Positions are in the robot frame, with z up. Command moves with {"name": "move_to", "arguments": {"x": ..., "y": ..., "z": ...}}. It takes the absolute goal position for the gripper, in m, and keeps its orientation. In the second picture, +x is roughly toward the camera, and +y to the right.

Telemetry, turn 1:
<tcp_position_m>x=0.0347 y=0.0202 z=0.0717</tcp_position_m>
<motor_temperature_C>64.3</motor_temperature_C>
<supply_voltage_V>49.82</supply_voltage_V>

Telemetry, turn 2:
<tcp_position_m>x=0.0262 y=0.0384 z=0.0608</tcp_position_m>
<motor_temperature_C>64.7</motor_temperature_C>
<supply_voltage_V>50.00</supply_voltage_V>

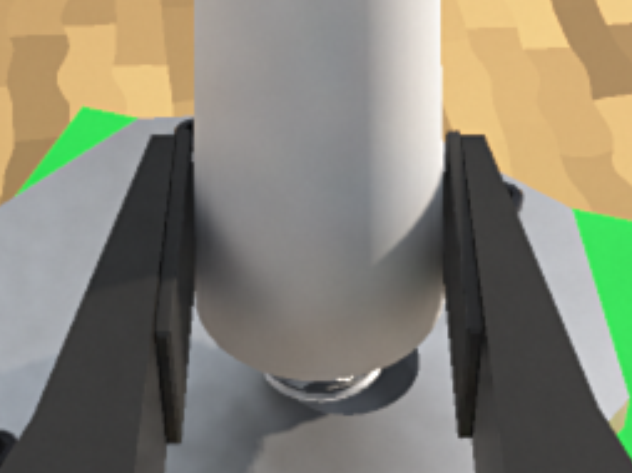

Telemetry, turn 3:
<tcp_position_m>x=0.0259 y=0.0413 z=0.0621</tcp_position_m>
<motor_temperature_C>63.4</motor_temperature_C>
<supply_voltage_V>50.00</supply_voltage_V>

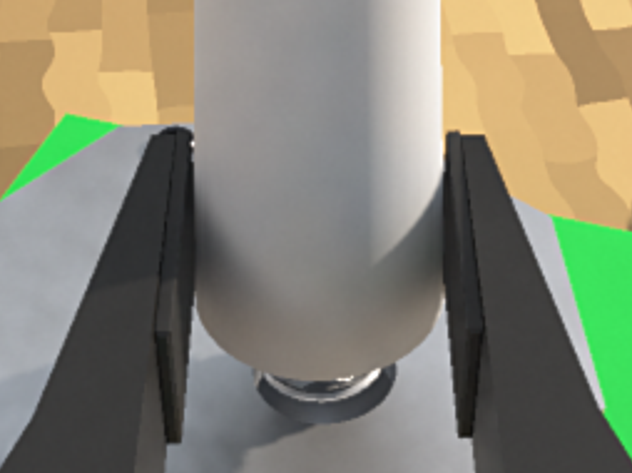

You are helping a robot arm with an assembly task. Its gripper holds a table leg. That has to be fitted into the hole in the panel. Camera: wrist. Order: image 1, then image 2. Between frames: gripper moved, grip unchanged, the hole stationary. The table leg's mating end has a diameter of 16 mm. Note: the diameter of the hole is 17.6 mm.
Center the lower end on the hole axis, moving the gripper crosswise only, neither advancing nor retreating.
{"name": "move_to", "arguments": {"x": 0.0253, "y": 0.0418, "z": 0.0621}}
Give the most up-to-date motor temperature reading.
63.4 C
